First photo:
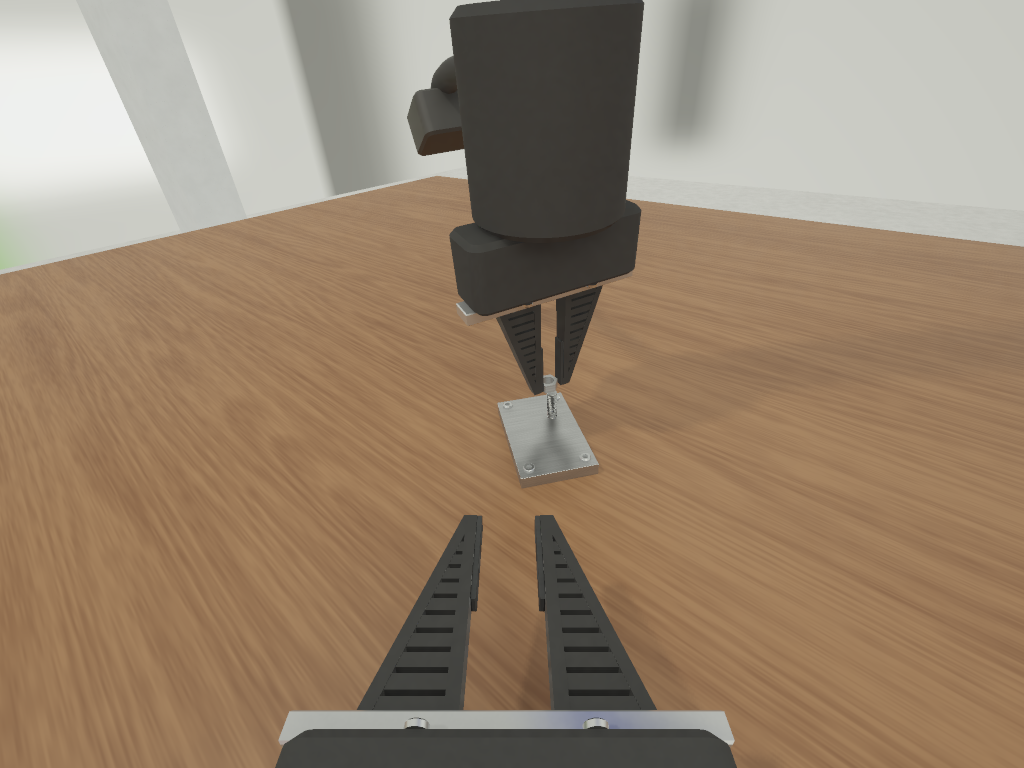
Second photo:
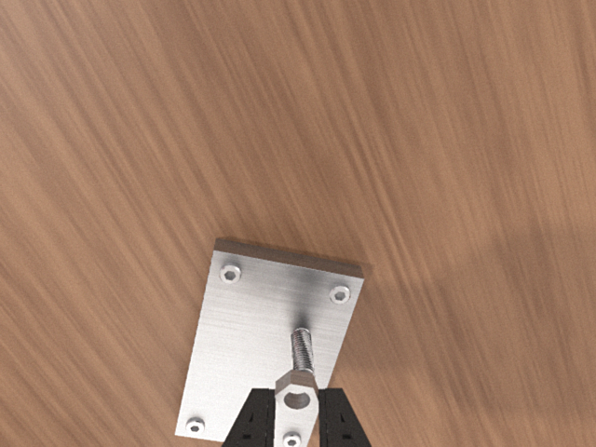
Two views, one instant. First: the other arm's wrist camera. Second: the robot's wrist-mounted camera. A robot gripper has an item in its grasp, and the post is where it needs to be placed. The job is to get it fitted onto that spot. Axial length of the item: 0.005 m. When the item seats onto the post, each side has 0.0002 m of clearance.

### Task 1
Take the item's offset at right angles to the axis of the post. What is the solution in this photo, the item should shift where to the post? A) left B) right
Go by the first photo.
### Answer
B

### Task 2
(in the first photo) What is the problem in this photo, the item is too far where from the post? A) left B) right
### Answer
A

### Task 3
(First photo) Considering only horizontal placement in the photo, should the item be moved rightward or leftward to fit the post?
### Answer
It should be moved rightward.

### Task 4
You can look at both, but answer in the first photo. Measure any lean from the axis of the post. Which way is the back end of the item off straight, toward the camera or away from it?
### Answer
Toward the camera, by 5°.

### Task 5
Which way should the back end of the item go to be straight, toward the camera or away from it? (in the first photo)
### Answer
Away from the camera, by 5°.

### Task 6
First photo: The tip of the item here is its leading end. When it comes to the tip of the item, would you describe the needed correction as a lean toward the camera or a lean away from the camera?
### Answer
Toward
